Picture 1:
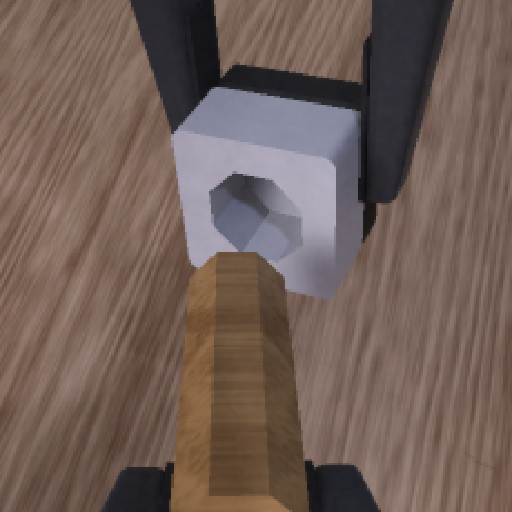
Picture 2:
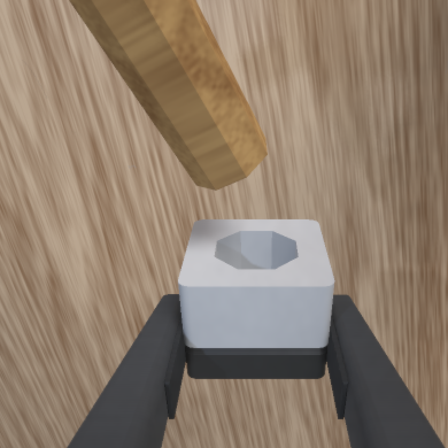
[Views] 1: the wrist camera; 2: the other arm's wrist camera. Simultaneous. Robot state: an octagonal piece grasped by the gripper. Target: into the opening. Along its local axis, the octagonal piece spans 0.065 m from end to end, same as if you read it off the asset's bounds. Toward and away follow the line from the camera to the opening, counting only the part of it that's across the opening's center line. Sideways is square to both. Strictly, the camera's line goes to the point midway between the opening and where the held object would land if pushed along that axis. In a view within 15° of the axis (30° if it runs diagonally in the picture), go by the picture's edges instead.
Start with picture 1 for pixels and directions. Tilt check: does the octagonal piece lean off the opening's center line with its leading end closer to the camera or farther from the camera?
farther
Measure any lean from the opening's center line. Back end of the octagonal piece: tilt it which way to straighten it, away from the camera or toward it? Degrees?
Away from the camera, 26°
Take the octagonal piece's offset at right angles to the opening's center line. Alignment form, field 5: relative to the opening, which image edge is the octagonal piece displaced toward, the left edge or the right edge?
Right edge
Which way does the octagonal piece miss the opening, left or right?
right
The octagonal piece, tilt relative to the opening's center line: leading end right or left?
left
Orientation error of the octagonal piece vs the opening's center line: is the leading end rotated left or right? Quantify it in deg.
left, 14°
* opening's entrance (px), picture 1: (255, 218)
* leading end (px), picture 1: (237, 295)
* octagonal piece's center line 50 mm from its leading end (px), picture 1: (239, 471)
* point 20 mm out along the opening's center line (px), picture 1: (210, 284)
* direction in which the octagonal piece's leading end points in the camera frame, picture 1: [-0.01, -0.58, 0.81]
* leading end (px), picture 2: (231, 161)
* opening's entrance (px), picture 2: (256, 248)
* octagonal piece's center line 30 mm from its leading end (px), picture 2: (147, 21)
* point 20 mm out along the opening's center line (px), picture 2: (256, 164)
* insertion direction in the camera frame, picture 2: [0.00, 0.86, 0.51]
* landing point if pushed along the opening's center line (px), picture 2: (233, 247)
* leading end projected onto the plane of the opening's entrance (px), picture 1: (281, 227)
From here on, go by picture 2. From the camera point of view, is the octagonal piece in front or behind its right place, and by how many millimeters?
Behind, 0.8 mm
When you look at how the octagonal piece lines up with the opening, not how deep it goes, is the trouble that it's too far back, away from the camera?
Yes
